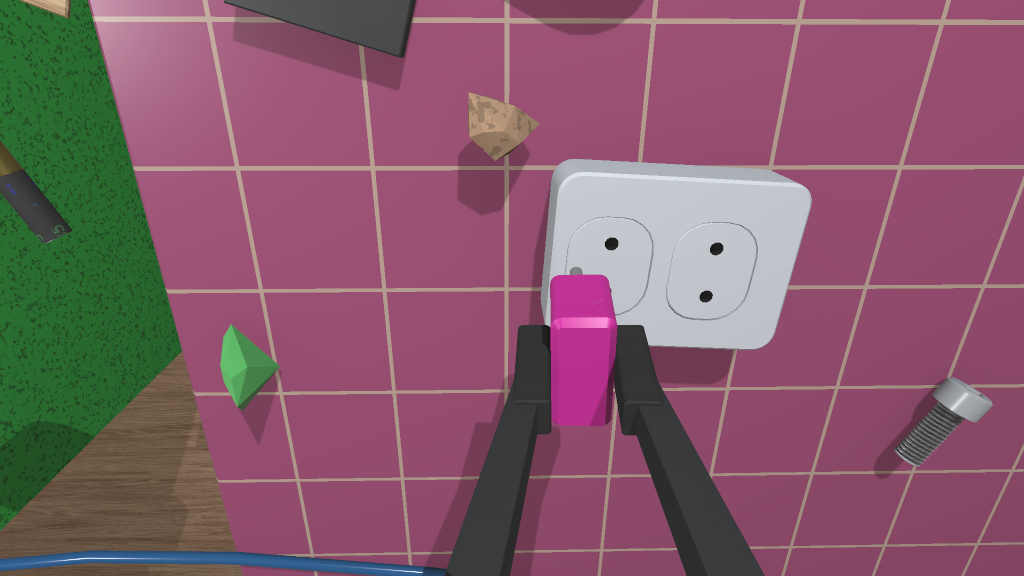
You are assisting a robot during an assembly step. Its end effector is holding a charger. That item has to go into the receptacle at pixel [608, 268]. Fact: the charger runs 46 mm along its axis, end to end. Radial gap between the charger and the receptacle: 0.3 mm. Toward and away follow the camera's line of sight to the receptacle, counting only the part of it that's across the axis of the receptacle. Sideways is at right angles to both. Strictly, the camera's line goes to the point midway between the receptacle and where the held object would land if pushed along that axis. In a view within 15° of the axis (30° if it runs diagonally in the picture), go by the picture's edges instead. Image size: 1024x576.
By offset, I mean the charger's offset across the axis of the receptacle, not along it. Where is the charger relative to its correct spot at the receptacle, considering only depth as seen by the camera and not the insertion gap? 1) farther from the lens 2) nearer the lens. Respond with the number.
1
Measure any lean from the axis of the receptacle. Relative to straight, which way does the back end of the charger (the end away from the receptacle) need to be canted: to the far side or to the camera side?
Camera side
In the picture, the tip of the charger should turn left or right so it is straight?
left
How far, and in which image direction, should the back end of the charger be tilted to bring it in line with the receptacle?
7° to the right
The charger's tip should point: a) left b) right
a
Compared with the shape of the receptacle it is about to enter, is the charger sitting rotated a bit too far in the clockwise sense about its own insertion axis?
No
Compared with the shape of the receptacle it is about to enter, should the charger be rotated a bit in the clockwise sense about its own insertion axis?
Yes
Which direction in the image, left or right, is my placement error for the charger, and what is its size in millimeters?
Left, 14 mm
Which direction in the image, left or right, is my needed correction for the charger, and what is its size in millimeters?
Right, 14 mm
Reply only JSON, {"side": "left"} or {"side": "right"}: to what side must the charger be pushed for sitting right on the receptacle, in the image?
{"side": "right"}
